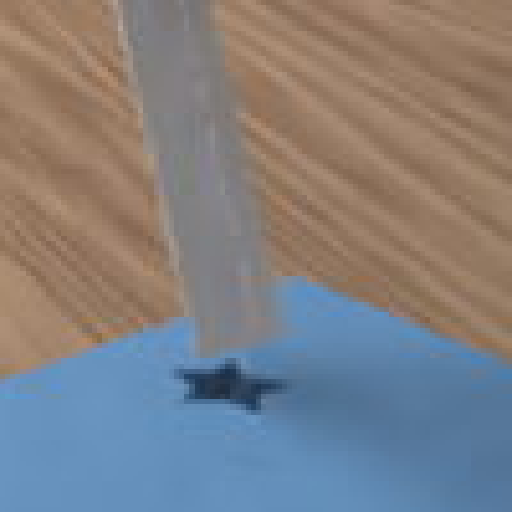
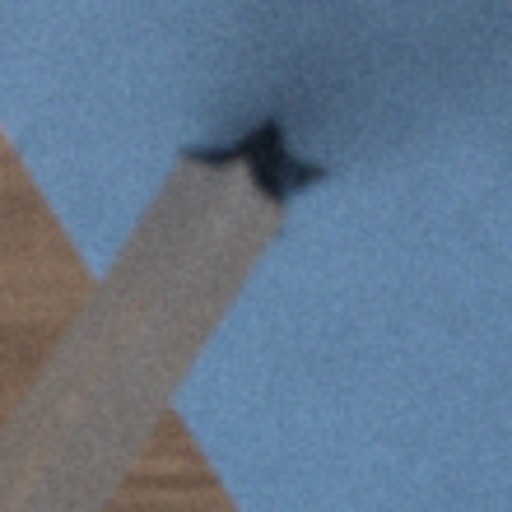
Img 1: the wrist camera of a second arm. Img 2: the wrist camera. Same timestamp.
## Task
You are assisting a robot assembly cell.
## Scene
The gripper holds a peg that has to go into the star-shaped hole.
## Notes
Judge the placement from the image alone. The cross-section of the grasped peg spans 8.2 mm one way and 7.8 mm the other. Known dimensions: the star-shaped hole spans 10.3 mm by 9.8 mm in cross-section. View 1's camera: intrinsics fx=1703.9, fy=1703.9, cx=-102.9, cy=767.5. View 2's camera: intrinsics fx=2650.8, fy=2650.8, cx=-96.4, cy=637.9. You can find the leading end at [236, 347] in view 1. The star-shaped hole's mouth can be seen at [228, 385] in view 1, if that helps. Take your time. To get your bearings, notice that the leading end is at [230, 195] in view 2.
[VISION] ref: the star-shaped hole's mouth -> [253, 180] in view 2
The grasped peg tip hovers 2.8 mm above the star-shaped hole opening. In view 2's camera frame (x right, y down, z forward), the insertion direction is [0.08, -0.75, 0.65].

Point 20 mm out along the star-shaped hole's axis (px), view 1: [260, 161]
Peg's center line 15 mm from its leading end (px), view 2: [127, 358]
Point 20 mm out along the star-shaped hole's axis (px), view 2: [255, 381]
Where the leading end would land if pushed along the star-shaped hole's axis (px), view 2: [230, 169]
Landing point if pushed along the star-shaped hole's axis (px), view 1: [232, 376]
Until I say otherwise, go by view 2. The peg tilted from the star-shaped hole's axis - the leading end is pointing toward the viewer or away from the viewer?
Toward
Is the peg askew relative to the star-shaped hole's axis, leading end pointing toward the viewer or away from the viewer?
Toward
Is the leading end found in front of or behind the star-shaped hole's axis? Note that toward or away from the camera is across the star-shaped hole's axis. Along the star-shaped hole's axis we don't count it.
In front
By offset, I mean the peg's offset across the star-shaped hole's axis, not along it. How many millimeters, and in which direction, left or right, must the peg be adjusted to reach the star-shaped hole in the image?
1.5 mm, right
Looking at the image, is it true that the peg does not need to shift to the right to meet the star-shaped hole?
No
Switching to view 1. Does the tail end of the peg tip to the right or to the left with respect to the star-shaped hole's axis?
Left
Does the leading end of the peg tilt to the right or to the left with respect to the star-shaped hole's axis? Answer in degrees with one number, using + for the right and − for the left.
21
